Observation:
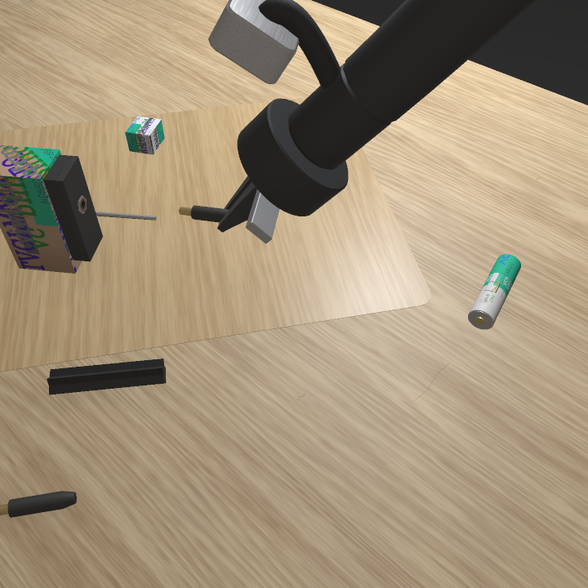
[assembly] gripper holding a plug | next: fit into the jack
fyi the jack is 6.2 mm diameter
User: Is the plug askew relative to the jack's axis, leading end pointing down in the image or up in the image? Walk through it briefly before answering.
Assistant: Leading end at (180, 210)
30 mm back along its center line: (218, 215)
If it were straight, that would be at (221, 214)
The difference has a component of 1.5 px down in the image
At about 1.45 px/mm, that's 1.5 / 1.45 = 1.0 mm
Its rear end leans asin(1.0 / 30) = 2° that way, so its leading end points up in the image
Answer: up
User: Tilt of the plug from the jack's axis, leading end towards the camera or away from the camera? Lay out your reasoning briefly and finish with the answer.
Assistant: If it were straight, the plug would be seen about 74° from end-on
It's seen about 62° from end-on
Its rear end leans 74 - 62 = 12° towards the camera, so its leading end points away from the camera
Answer: away
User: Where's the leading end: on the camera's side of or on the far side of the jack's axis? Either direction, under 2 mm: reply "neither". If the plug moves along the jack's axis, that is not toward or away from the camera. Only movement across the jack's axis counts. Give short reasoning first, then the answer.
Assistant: Leading end at (180, 210), jack at (83, 204)
Gap along the axis ≈ 71.4 mm
Pushed straight in, it lands at (82, 202)
Its miss has a component of 0.4 px towards the camera
Scale that way ≈ 0.61 px/mm
Offset = 0.4 / 0.61 = 0.7 mm
Answer: neither
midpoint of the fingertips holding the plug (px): (222, 220)
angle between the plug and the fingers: 43 deg
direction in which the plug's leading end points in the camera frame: [-0.95, -0.15, 0.29]
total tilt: 12 deg
